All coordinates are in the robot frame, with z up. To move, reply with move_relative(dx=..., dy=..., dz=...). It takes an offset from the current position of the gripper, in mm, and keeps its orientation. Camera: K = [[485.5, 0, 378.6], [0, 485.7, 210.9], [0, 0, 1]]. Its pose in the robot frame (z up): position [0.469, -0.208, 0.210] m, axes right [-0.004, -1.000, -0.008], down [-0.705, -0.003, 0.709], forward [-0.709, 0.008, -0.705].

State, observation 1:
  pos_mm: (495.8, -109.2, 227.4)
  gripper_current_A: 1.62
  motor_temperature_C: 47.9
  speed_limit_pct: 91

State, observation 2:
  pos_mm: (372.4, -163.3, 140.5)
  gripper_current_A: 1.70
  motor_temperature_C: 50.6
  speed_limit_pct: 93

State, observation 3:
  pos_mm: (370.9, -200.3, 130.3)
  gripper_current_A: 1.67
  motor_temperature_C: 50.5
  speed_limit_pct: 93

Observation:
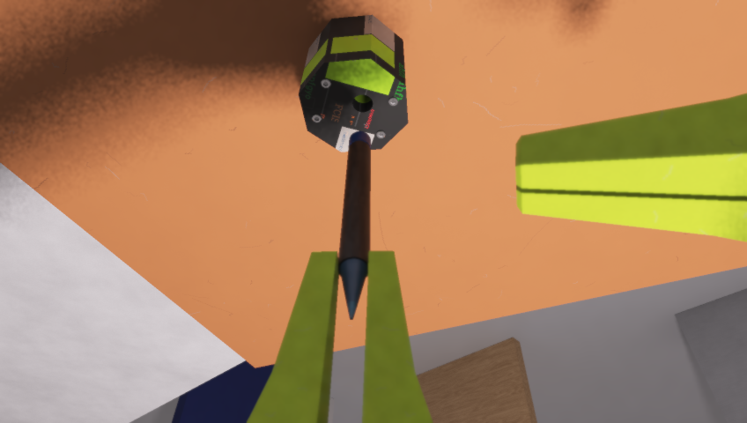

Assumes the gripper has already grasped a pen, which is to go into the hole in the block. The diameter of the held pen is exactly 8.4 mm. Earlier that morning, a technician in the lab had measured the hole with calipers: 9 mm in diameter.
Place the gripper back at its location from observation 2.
move_relative(dx=1.5, dy=37.0, dz=10.2)
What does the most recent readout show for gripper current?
1.67 A
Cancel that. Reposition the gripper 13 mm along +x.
move_relative(dx=13.0, dy=0.0, dz=0.0)
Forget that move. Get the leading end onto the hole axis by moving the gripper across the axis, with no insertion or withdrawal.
move_relative(dx=-4.7, dy=0.1, dz=0.0)
